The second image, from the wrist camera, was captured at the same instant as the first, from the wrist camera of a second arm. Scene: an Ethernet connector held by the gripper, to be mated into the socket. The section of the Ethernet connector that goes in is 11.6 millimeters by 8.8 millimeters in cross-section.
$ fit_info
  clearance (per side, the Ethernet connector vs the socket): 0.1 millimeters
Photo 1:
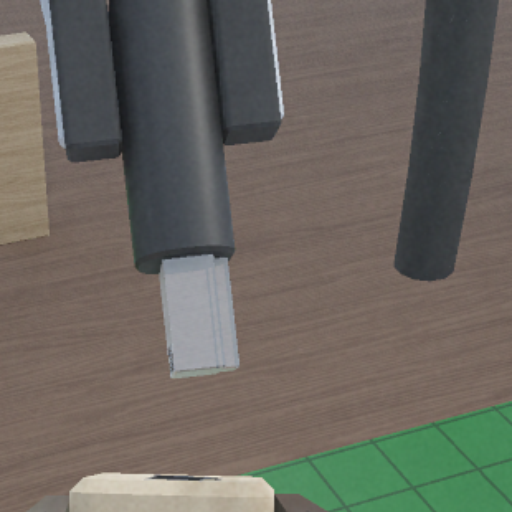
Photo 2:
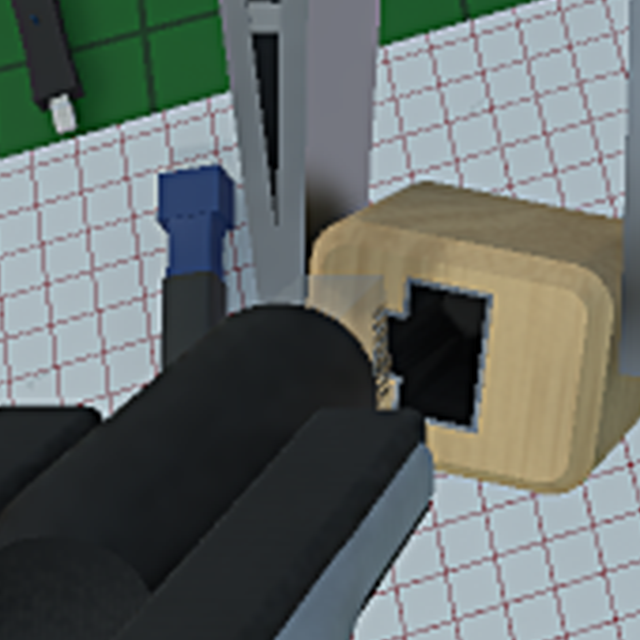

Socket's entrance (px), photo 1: (177, 478)
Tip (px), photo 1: (197, 373)
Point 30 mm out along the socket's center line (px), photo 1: (181, 263)
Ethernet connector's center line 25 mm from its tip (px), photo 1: (176, 190)
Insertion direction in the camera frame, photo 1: [-0.02, 1.00, 0.01]
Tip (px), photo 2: (347, 343)
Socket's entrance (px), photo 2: (442, 355)
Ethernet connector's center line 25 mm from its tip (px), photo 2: (244, 454)
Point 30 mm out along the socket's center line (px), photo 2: (290, 470)
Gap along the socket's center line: 14.4 mm
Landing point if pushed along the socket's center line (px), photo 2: (416, 298)
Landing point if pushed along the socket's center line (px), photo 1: (195, 480)
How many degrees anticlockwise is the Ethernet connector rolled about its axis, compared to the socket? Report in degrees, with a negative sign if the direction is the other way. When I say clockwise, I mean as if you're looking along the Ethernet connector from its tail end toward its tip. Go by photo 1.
9
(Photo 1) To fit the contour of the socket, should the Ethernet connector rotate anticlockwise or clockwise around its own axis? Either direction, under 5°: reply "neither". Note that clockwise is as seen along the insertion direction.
Clockwise
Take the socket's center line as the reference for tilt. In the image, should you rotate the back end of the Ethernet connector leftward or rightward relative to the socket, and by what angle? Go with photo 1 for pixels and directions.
Rightward, 7°
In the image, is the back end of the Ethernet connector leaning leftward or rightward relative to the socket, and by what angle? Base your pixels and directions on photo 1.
Leftward, 7°
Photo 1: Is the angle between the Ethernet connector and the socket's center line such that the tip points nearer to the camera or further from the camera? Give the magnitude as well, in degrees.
1° nearer
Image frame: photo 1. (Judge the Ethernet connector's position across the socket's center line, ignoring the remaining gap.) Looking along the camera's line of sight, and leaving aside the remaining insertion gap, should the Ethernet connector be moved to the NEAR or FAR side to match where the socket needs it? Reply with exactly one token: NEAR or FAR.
FAR
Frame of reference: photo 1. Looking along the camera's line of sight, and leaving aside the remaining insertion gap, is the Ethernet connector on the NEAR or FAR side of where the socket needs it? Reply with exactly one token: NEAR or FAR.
NEAR
